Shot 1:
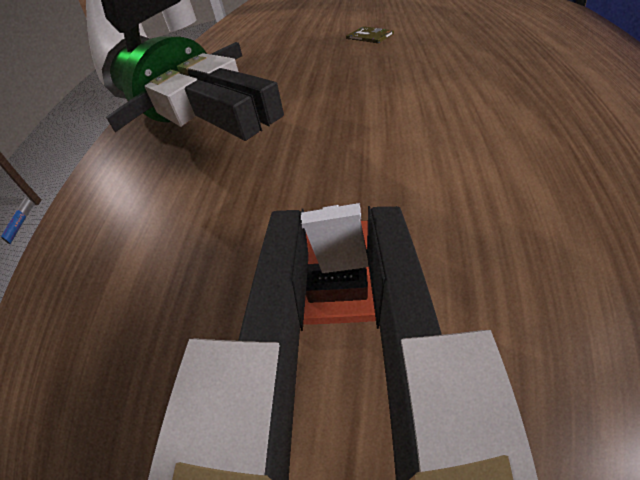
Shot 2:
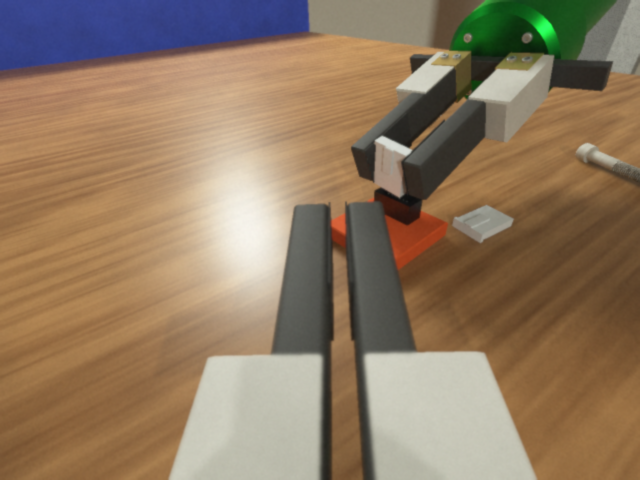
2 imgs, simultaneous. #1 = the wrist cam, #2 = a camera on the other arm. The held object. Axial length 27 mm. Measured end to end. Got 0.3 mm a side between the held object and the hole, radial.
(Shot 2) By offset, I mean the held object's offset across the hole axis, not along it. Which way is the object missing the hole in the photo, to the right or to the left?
It's missing it to the left.
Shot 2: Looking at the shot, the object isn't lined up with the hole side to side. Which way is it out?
Left
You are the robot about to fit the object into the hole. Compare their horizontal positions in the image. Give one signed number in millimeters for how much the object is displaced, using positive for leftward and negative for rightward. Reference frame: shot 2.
+4.9 mm
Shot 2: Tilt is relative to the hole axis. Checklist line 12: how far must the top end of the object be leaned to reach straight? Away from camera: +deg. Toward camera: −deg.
12°
